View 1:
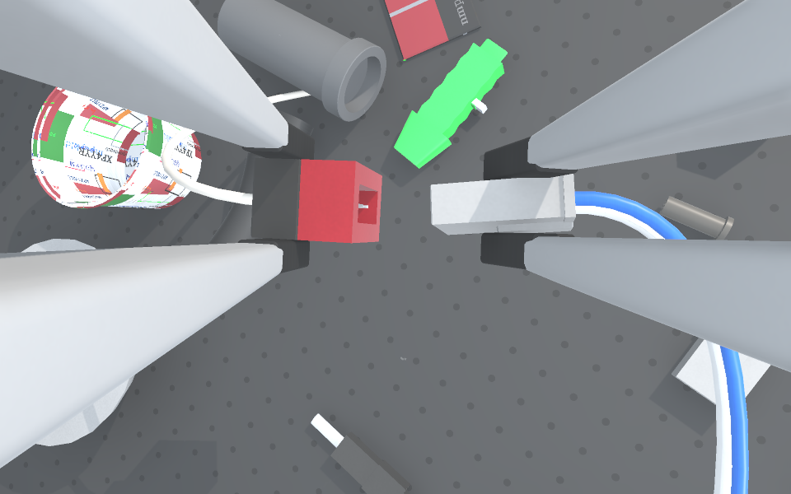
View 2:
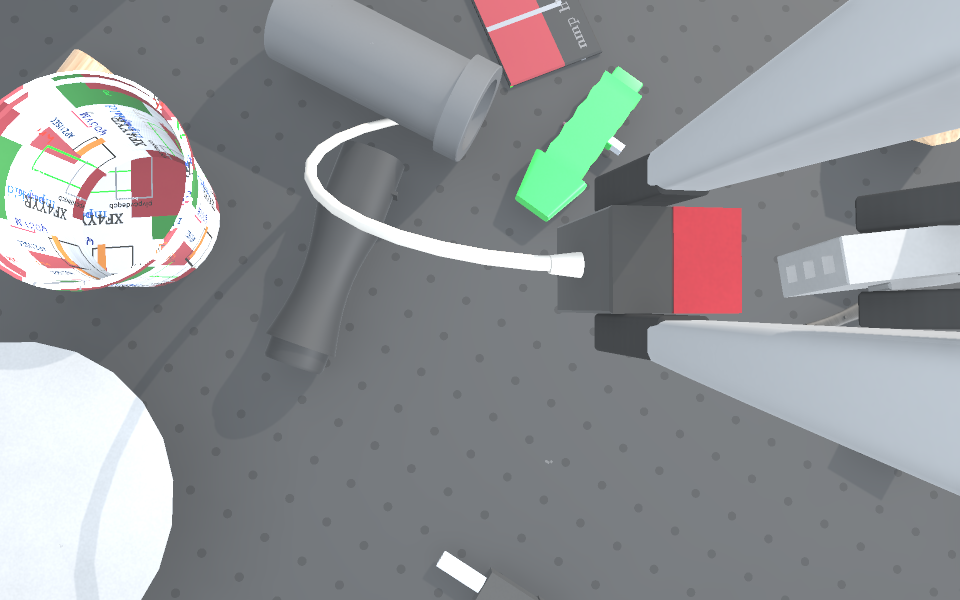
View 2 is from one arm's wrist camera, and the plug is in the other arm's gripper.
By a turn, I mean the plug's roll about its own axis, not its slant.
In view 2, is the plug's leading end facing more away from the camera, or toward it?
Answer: toward
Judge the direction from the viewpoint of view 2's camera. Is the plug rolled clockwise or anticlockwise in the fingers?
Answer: anticlockwise
